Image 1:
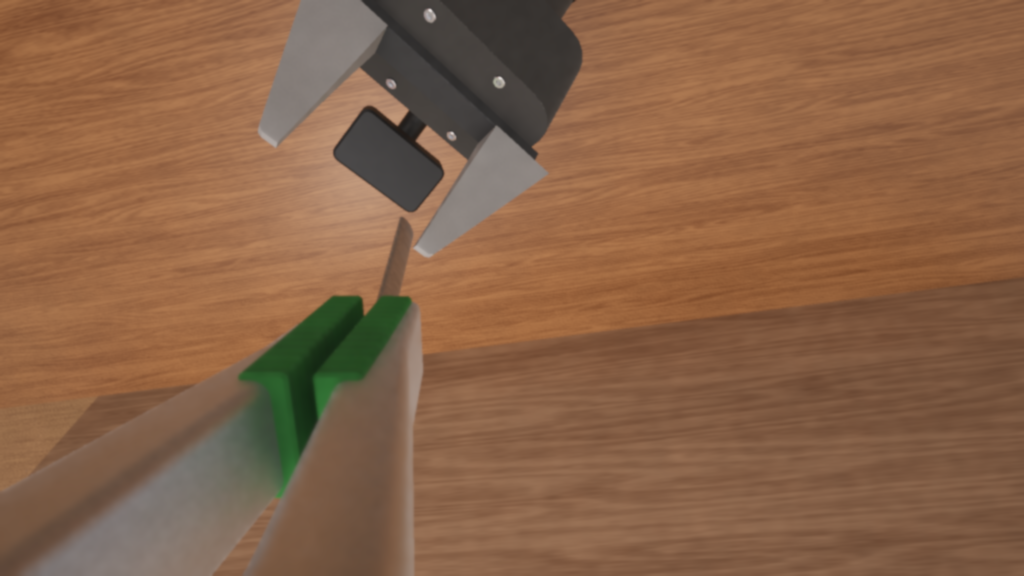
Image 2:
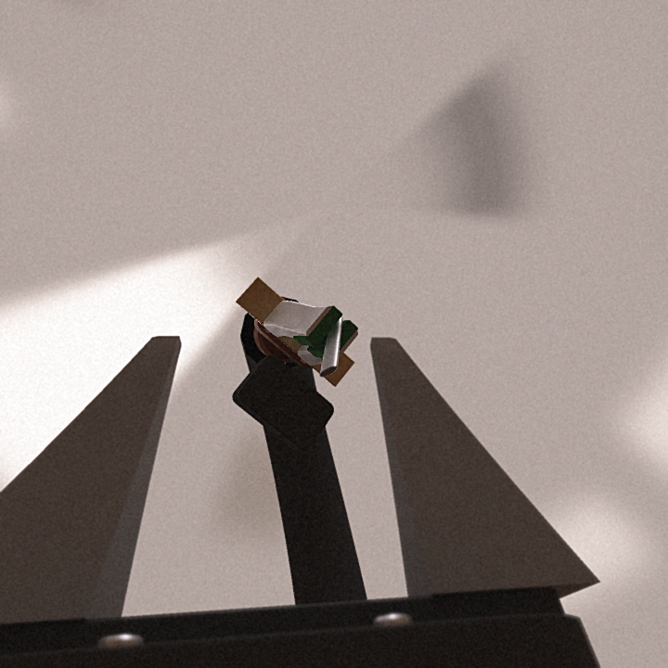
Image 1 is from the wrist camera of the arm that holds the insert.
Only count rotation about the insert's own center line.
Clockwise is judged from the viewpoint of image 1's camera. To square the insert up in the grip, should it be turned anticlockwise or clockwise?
Clockwise
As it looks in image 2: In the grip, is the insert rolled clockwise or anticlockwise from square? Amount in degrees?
15 degrees clockwise
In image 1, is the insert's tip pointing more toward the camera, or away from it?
Away
